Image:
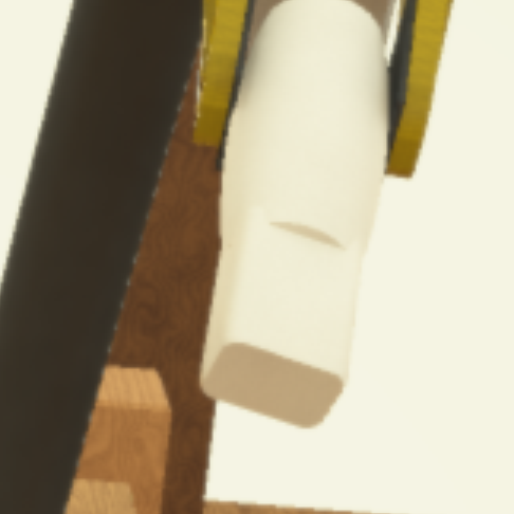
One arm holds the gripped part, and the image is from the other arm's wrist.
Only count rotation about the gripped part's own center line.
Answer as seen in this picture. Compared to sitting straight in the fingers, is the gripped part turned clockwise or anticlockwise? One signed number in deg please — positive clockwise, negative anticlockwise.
12
